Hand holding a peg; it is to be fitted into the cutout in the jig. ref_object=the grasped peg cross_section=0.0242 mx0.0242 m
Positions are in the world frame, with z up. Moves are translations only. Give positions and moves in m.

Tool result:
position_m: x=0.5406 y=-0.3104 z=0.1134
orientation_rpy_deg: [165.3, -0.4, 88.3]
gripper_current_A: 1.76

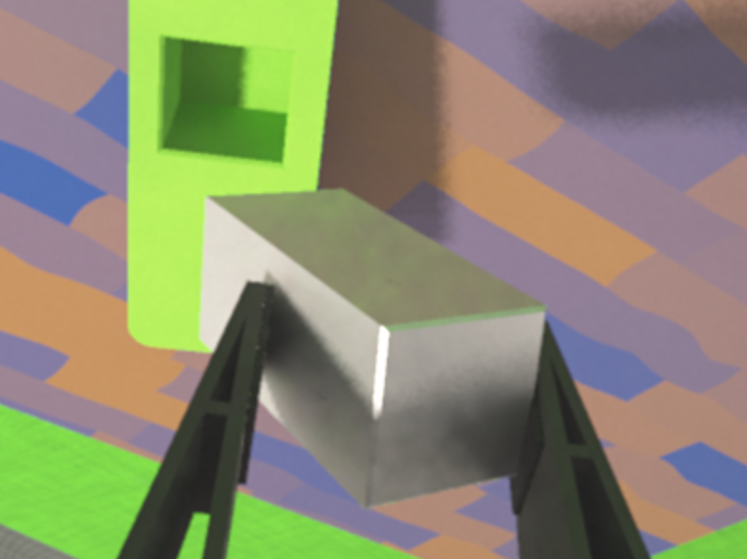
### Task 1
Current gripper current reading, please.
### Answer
1.76 A

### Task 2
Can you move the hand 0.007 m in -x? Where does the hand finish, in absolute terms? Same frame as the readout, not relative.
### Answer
x=0.5336 y=-0.3104 z=0.1134
